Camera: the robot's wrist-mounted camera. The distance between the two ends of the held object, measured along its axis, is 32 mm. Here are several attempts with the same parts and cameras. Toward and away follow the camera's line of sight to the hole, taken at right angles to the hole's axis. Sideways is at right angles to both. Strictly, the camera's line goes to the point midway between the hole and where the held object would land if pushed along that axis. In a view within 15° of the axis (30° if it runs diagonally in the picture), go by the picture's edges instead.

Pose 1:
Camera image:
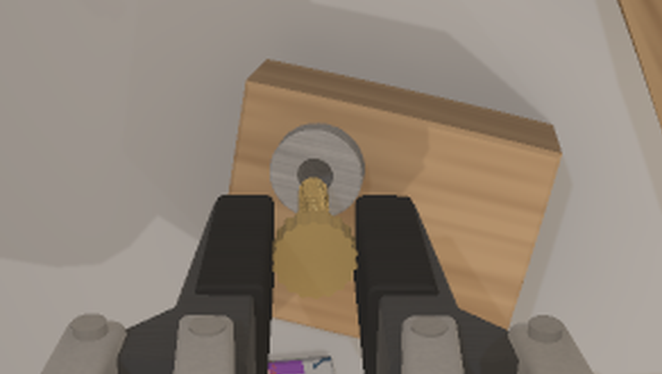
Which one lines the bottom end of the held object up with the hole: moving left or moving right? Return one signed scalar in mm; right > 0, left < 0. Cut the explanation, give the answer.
-1.0
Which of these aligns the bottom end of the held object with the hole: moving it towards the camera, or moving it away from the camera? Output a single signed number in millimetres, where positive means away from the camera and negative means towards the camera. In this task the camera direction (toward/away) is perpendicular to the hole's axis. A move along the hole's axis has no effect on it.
-1.9
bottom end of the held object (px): x=313, y=190
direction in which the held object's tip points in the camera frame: [0.02, -0.42, 0.91]

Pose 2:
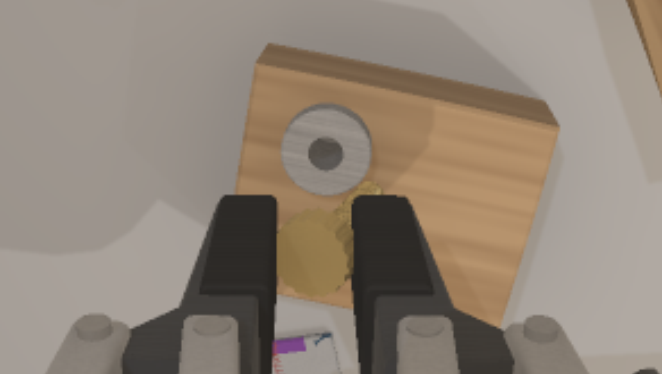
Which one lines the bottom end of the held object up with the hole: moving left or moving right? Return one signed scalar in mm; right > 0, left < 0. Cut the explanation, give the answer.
-10.3
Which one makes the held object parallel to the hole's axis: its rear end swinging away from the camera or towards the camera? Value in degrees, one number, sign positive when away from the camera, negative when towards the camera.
-2
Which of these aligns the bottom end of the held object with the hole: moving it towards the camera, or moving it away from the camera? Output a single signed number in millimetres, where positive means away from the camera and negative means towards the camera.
-3.2
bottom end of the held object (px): x=370, y=194
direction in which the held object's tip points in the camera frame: [0.41, -0.38, 0.83]

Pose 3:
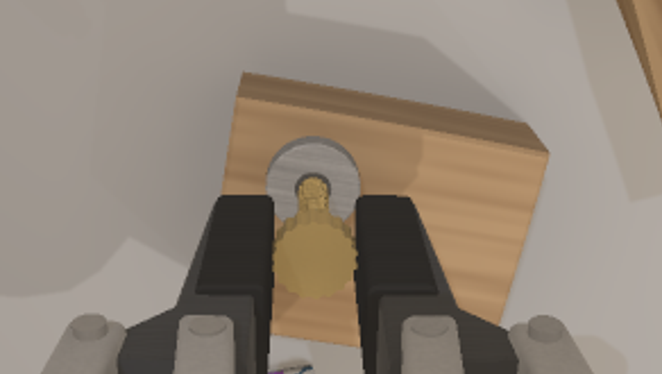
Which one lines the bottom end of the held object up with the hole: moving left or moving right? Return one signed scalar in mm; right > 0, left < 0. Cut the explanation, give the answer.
0.0
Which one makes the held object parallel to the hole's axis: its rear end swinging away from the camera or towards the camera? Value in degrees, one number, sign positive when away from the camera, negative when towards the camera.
0
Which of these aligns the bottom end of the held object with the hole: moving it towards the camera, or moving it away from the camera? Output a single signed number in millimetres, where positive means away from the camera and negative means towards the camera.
0.0
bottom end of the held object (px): x=313, y=190
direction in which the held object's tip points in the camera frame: [0.02, -0.42, 0.91]

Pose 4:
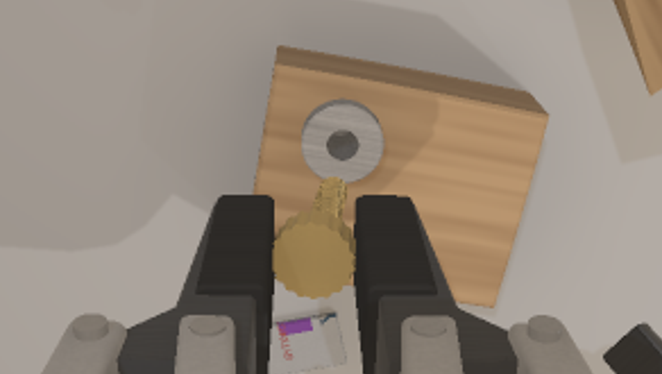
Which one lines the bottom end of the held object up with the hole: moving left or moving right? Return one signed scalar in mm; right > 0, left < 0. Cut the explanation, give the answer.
2.9
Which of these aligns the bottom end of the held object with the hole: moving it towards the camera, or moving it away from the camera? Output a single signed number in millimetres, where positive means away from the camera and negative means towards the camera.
0.5
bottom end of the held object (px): x=333, y=189
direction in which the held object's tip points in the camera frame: [0.17, -0.43, 0.89]

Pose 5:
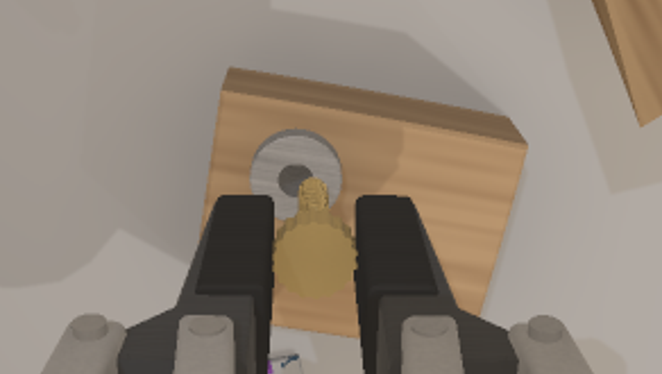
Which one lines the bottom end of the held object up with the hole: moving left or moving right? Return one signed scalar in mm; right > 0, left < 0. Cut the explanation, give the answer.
-3.5
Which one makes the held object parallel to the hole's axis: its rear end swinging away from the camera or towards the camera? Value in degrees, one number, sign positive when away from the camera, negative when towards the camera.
0
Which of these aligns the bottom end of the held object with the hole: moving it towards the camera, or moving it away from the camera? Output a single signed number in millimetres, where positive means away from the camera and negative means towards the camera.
0.0
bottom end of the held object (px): x=313, y=190
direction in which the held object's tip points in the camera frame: [0.02, -0.42, 0.91]

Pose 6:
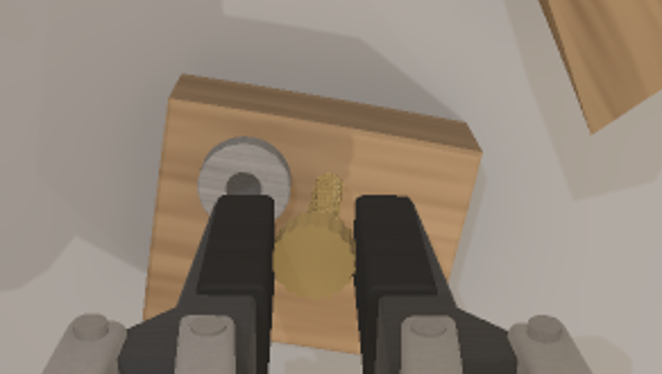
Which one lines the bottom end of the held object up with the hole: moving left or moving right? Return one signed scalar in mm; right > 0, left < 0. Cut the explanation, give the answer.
-17.2
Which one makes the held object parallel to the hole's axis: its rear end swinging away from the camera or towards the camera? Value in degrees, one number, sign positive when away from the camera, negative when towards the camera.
-3
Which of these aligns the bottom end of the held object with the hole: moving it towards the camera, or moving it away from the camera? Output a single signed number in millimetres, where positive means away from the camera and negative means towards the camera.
2.8
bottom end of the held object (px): x=329, y=186
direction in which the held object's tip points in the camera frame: [0.13, -0.45, 0.88]
